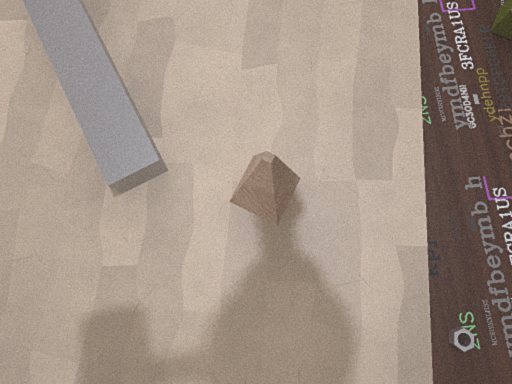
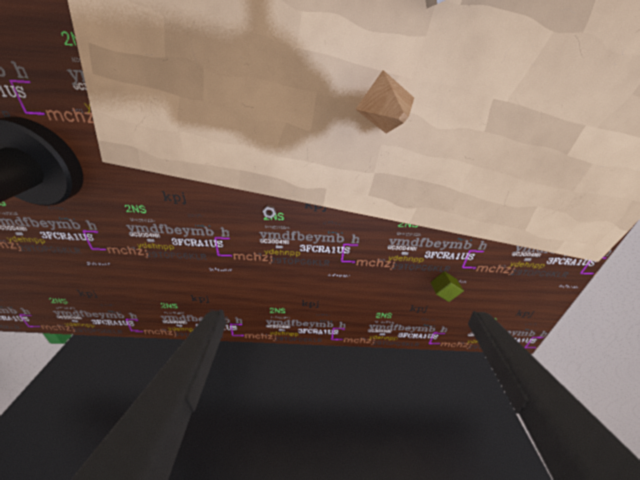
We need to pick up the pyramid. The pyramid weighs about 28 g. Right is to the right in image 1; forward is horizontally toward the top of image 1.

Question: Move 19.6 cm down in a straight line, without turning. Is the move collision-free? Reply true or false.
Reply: true
